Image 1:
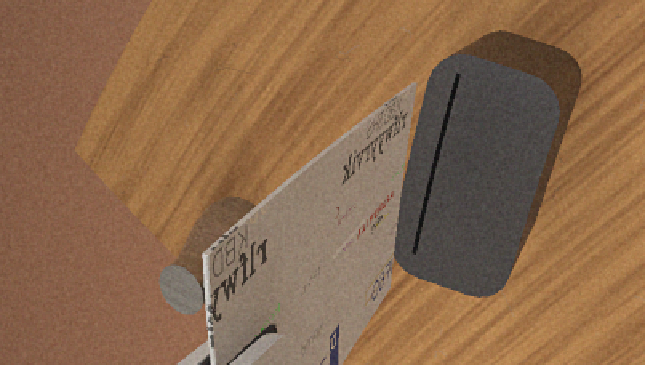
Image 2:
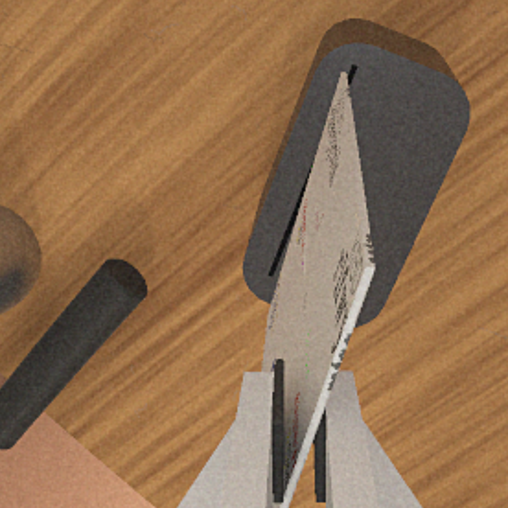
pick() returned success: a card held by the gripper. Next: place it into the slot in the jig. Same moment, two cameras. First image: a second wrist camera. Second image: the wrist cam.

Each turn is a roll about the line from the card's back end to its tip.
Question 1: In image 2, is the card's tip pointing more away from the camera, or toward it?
Away

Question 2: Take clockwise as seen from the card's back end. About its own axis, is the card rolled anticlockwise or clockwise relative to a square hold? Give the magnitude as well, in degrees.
Clockwise, 16°

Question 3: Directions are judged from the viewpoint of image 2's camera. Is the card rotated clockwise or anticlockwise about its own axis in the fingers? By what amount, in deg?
Clockwise, 16°

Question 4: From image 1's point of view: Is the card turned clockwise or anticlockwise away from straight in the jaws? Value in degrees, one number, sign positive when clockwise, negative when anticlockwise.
+16
